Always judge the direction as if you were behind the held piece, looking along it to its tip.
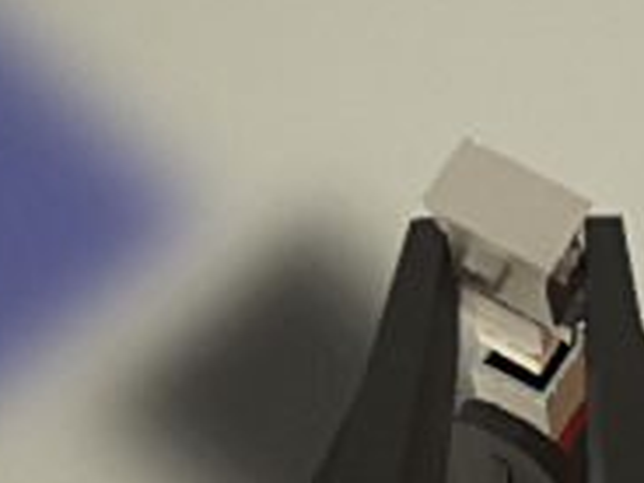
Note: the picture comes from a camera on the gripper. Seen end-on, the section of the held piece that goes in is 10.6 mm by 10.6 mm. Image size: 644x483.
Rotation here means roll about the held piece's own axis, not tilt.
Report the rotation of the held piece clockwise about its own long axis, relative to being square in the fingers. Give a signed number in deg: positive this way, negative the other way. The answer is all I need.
31

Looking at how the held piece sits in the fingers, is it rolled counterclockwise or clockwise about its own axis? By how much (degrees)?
clockwise, 31 degrees
